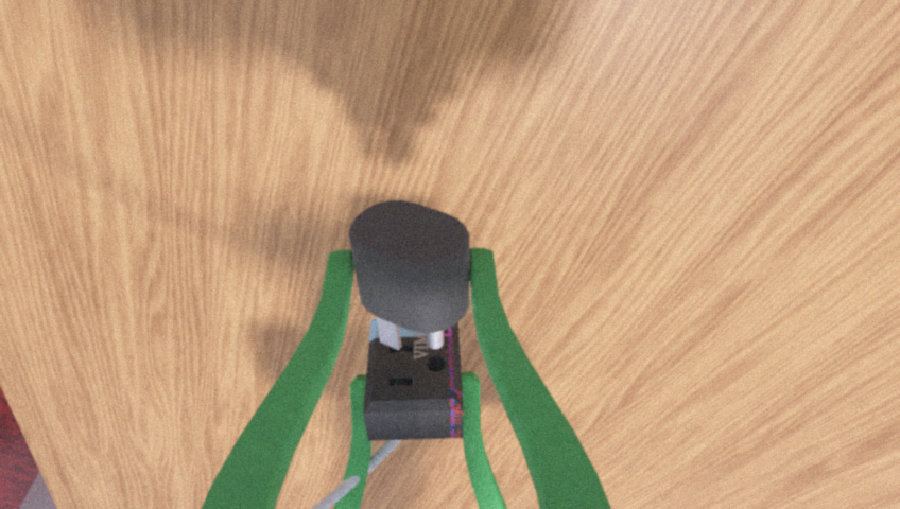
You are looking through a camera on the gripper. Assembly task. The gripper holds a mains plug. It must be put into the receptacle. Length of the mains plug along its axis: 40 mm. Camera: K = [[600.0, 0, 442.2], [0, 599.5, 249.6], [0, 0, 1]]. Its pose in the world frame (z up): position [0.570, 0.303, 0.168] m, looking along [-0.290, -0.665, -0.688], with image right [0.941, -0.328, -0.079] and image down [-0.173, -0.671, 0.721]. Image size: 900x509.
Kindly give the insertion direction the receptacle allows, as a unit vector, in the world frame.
[-0.31, -0.95, 0.08]
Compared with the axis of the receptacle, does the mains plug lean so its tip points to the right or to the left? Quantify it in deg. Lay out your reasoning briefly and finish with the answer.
Tip at (417, 336)
30 mm back along its center line: (411, 261)
If it were straight, that would be at (412, 260)
The difference has a component of 1.9 px to the left
At about 3.9 px/mm, that's 1.9 / 3.9 = 0.5 mm
Its back end leans asin(0.5 / 30) = 1° that way, so its tip points to the right
Answer: right, 1 deg
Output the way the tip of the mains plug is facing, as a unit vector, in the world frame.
[-0.30, -0.95, 0.07]
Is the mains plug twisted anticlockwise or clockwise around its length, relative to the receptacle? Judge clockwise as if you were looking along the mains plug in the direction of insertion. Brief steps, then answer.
Across its tip, its midline runs from (393, 326) to (442, 346)
Matched to the receptacle, that would run from (389, 337) to (445, 335)
So it's rolled about 30° clockwise
Answer: clockwise
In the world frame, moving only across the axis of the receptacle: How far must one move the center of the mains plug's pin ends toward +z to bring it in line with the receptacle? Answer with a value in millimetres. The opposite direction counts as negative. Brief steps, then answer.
Move to the right ≈ -0.7 mm, along [0.93, -0.32, -0.16]
Move away from the viewer ≈ 2.7 mm, along [-0.18, -0.02, -0.98]
z: -0.7 × -0.16 + 2.7 × -0.98 = -2.5 mm
Answer: -2.5
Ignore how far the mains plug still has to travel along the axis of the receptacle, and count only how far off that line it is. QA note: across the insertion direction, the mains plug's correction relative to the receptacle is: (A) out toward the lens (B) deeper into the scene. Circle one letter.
B
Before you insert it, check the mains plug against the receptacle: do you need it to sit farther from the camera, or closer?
Farther
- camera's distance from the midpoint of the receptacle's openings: 19.0 cm
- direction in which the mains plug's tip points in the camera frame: [0.03, 0.74, 0.67]
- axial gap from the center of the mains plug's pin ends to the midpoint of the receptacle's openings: 16.3 mm
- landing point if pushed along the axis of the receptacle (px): (419, 370)
